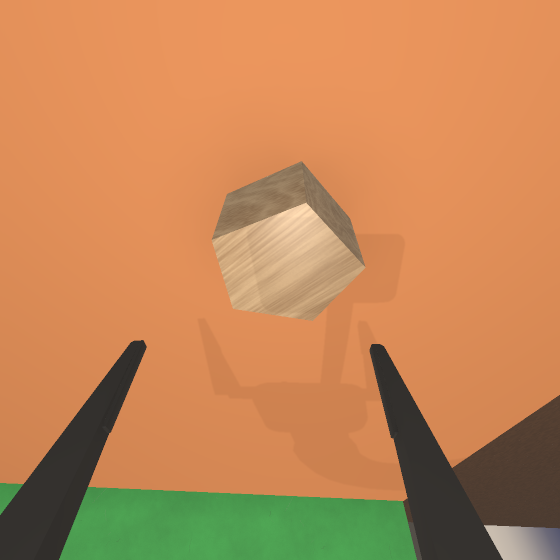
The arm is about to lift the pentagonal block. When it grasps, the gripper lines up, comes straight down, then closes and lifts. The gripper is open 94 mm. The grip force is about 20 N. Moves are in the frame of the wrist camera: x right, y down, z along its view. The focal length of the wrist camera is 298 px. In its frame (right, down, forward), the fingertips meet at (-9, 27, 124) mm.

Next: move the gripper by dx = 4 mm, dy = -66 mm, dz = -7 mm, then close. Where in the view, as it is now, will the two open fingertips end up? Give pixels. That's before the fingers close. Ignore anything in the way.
(146, 181) and (384, 183)

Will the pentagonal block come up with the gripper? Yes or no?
No

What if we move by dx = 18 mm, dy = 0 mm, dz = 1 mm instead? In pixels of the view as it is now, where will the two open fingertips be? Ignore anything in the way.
(189, 342) and (412, 346)

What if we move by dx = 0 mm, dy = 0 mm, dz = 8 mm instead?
(153, 339) and (364, 342)

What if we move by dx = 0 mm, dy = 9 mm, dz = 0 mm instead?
(145, 364) and (370, 368)

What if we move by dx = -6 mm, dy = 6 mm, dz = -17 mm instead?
(107, 371) and (368, 375)
